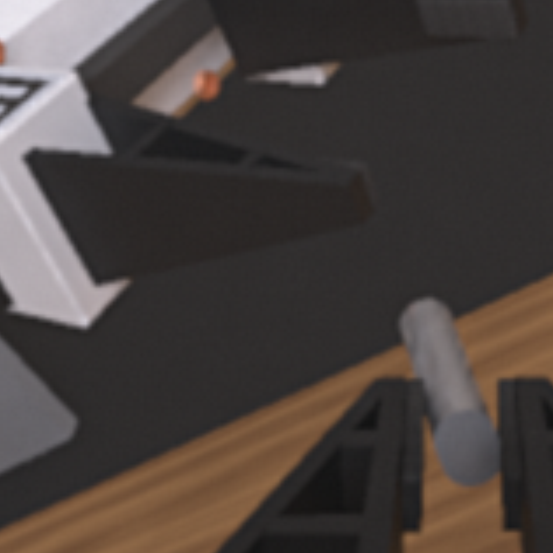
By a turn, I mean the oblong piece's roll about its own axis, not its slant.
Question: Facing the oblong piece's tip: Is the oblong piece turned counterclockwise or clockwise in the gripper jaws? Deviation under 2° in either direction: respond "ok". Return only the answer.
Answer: clockwise
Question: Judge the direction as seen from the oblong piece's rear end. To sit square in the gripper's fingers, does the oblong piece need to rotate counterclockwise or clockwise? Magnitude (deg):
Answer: clockwise, 18°
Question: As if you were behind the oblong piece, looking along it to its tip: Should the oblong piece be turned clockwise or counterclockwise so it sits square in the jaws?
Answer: clockwise
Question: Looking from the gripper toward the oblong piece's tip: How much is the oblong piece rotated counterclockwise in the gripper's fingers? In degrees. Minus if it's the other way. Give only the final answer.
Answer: 18
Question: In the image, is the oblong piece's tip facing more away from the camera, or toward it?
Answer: away
